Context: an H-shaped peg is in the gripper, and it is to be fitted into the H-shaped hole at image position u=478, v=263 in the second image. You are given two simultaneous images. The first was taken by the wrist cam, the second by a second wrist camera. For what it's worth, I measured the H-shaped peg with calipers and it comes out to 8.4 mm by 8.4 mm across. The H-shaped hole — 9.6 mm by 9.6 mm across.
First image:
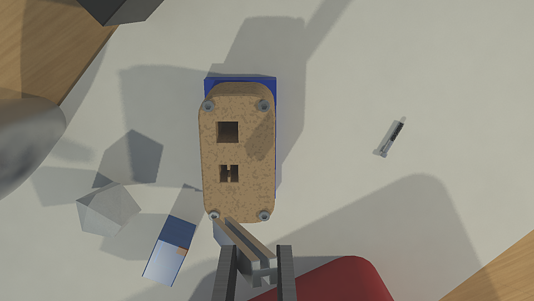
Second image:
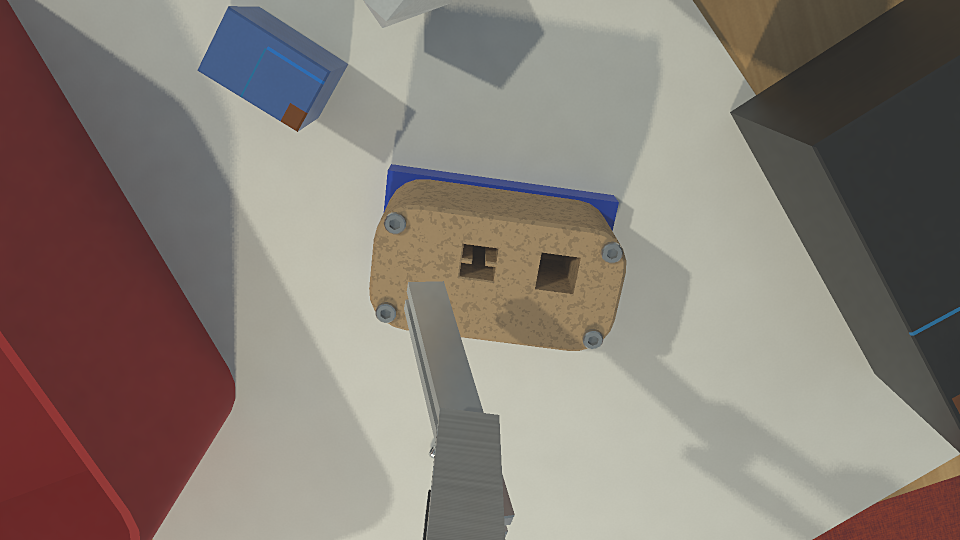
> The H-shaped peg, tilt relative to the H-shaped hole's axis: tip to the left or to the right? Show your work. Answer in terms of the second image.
Tip at (423, 294)
30 mm back along its center line: (450, 394)
If it were straight, that would be at (411, 353)
The difference has a component of 42.0 px to the right
At about 5.04 px/mm, that's 42.0 / 5.04 = 8.3 mm
Its rear end leans asin(8.3 / 30) = 16° that way, so its tip points to the left
Answer: Left

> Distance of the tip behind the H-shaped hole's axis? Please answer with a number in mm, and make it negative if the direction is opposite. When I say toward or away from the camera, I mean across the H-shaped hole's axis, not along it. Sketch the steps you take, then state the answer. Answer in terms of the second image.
The second image: tip at (423, 294), H-shaped hole at (478, 263)
The first image: tip at (222, 226), H-shaped hole at (228, 173)
Let g be the gap along the axis, d the offset away from the second image's camera, and s the offset to the right in the second image
s ≈ -13.1 mm
In the second image it looks 7.4 mm out along the axis: 0.34 g + 0.93 d + 0.09 s = 7.4
In the first image it looks 23.6 mm out along the axis: 0.42 g - 0.25 d - 0.87 s = 23.6
Solving: g = 28.4 mm, d = -1.1 mm
Answer: -1.1

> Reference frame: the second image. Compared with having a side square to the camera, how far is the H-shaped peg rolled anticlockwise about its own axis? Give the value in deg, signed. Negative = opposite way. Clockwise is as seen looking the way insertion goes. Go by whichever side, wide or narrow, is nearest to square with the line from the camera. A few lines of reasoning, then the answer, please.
Across its tip, its midline runs from (405, 294) to (440, 293)
Square to the camera, that would run from (406, 298) to (440, 289)
So it's rolled about 18° clockwise
Answer: -18

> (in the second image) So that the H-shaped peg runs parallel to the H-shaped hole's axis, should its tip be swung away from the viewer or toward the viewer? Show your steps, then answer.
Tip at (423, 294)
30 mm back along its center line: (450, 394)
If it were straight, that would be at (411, 353)
The difference has a component of 44.8 px away from the viewer
At about 4.44 px/mm, that's 44.8 / 4.44 = 10.1 mm
Its rear end leans asin(10.1 / 30) = 20° that way, so its tip points toward the viewer
Answer: Away

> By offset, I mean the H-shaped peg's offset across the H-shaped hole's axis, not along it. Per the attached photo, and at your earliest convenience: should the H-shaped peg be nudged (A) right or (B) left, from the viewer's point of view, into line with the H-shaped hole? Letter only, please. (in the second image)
A
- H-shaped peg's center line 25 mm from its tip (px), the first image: (236, 241)
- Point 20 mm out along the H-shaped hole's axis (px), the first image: (224, 191)
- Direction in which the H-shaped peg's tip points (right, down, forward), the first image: [-0.33, -0.05, 0.94]
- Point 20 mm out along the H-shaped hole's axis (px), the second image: (478, 290)
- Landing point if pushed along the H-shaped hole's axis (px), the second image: (431, 254)
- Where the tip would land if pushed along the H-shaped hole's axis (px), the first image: (228, 197)
